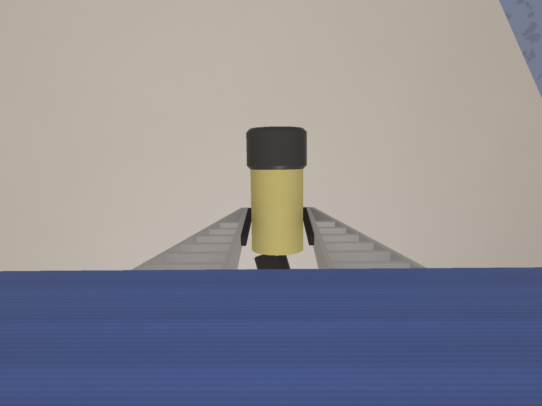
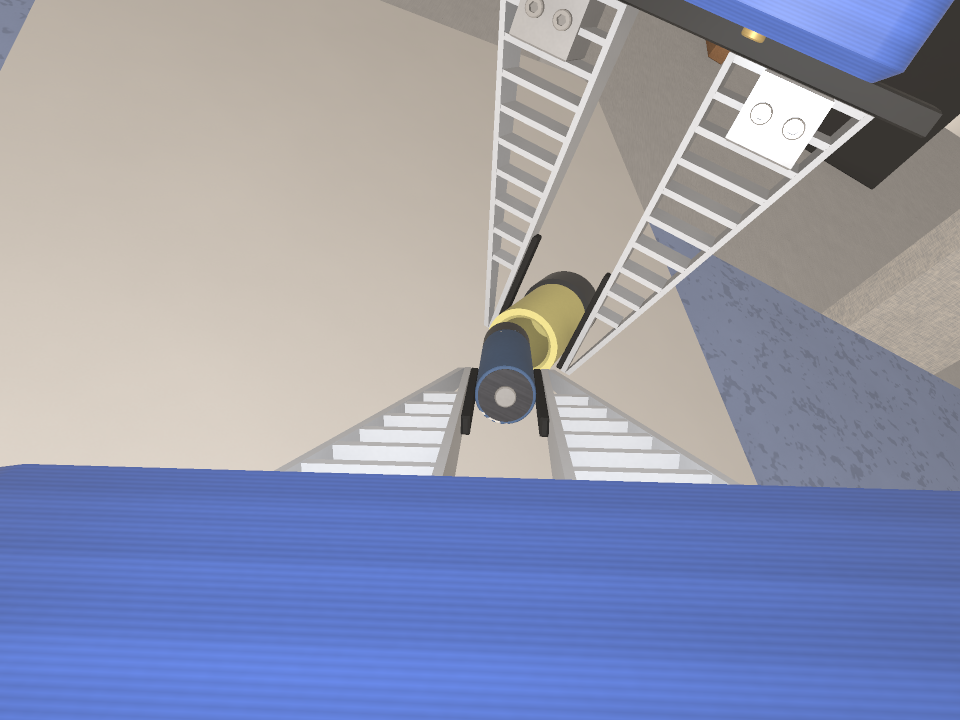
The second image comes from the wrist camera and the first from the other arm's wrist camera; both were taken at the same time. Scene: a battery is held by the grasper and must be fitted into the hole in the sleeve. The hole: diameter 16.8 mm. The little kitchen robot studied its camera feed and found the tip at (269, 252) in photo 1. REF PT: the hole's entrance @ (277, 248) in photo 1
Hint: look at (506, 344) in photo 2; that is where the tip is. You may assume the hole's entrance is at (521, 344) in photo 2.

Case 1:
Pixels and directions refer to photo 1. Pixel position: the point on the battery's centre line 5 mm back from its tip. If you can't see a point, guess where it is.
(272, 263)
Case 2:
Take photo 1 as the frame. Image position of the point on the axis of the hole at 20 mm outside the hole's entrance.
(278, 291)
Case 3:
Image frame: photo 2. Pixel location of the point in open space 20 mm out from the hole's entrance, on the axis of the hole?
(498, 365)
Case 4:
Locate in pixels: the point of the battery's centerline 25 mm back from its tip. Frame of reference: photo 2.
(506, 366)
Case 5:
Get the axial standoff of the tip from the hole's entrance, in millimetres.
2.3
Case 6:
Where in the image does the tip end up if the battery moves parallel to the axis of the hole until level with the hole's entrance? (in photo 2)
(509, 342)
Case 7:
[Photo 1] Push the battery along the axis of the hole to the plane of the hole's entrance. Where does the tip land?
(269, 247)
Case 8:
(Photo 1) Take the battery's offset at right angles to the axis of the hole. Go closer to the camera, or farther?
Closer.
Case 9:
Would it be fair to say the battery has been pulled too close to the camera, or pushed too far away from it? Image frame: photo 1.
pushed
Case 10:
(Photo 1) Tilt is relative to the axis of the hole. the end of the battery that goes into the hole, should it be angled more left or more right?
right
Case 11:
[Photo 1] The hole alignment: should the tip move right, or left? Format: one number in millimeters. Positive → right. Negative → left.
3.8
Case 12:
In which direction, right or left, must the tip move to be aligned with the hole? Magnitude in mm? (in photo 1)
3.8 mm right
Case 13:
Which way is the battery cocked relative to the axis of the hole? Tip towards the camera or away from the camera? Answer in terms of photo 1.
away
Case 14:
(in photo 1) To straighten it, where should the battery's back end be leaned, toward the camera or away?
It should be leaned away from the camera.
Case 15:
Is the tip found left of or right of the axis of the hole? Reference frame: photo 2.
left
